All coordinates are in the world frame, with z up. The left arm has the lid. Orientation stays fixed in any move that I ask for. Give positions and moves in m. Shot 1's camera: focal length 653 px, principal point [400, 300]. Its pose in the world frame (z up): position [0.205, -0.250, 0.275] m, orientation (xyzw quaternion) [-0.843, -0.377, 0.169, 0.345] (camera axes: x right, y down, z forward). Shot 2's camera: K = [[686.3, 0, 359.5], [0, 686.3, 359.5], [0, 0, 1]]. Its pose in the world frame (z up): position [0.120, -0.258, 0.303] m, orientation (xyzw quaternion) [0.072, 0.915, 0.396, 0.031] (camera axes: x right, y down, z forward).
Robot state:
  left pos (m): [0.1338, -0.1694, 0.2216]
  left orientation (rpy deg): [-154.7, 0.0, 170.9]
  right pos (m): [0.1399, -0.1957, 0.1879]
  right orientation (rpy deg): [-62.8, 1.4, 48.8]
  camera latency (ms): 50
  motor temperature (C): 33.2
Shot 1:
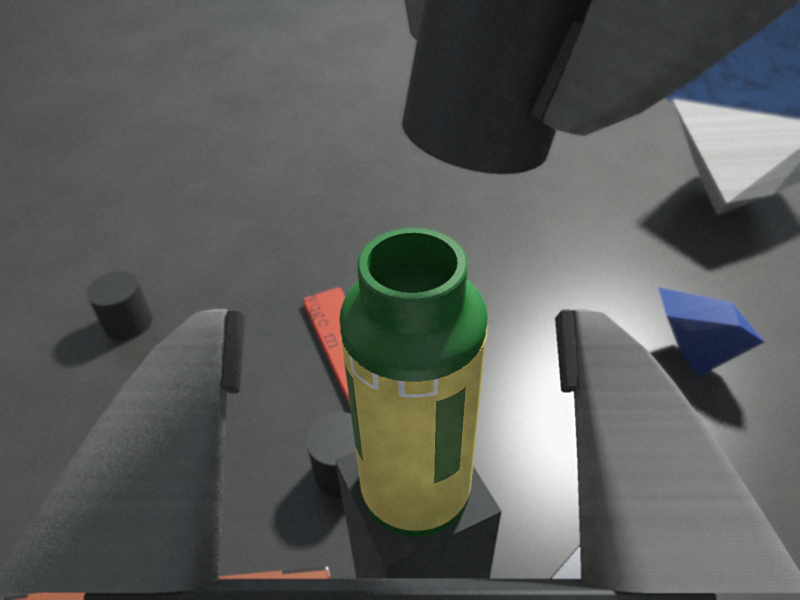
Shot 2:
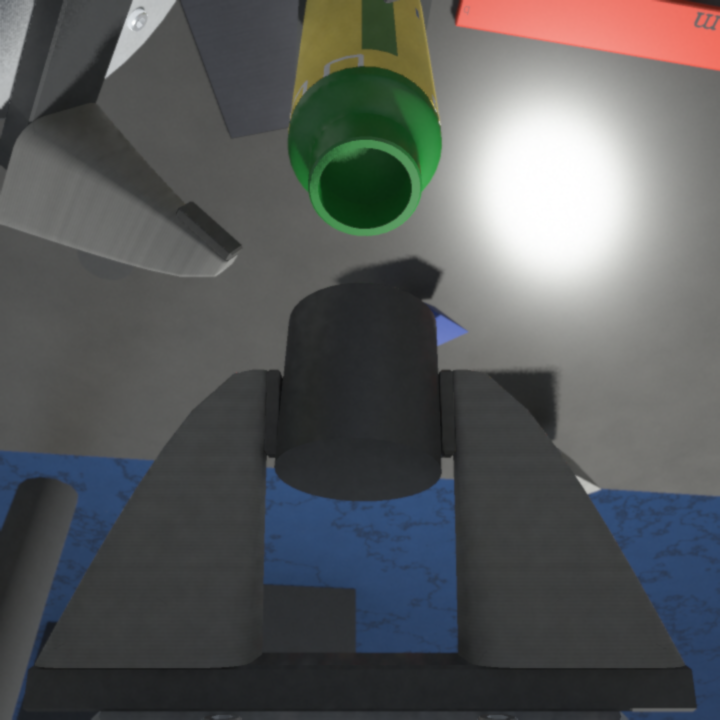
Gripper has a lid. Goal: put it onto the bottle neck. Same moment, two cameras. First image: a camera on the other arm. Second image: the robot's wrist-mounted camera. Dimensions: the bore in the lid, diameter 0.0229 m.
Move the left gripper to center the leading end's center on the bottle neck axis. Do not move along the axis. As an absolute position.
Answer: [0.1312, -0.1828, 0.2216]
